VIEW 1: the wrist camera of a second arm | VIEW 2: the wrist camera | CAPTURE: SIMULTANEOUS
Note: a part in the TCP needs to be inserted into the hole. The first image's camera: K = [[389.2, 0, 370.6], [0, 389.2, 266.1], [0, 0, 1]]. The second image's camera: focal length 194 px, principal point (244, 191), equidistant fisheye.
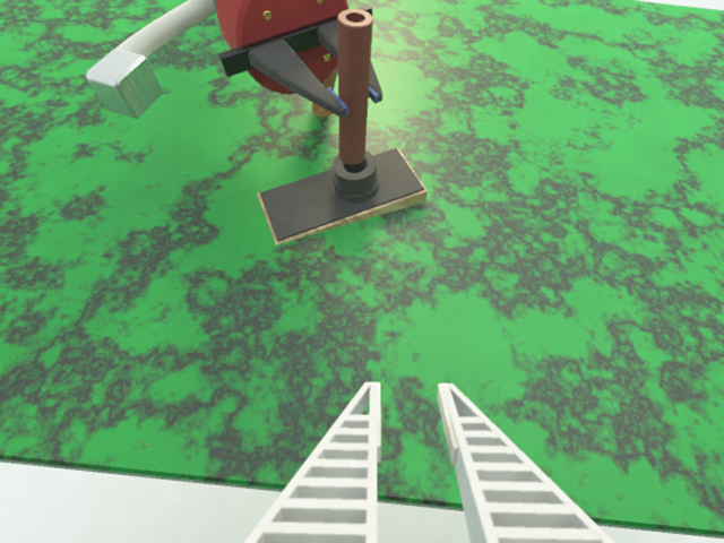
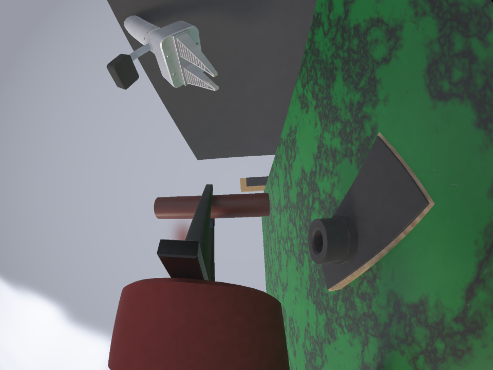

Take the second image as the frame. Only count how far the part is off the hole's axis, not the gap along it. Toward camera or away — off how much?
6 mm away from the camera.
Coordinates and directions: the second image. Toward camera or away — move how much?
6 mm toward the camera.
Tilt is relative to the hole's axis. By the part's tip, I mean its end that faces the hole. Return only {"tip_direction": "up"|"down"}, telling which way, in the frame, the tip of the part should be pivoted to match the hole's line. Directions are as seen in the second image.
{"tip_direction": "down"}
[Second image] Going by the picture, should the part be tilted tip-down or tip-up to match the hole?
tip-down
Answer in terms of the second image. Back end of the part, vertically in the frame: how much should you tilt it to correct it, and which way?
2°, up
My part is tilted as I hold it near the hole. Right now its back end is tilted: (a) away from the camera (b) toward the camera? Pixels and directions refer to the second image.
a
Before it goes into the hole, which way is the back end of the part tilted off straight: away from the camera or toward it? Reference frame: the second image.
The back end is tilted 5° away from the camera.
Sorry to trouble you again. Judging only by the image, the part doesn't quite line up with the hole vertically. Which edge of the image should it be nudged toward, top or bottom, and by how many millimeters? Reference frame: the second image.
Bottom, 27 mm
